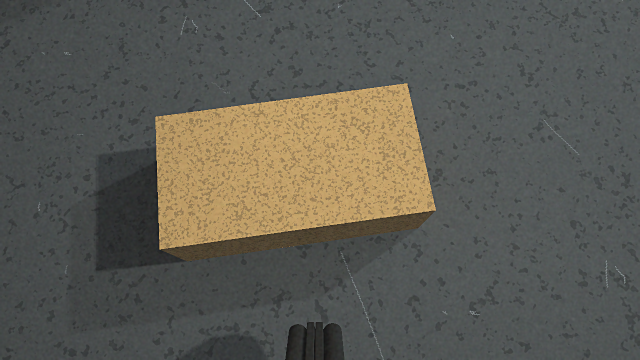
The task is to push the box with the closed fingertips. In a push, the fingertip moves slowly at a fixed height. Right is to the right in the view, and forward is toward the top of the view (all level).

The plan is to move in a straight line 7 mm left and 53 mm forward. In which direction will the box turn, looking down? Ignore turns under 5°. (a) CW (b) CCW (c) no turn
c

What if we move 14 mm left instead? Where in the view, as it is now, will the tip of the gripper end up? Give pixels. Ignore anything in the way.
(267, 356)
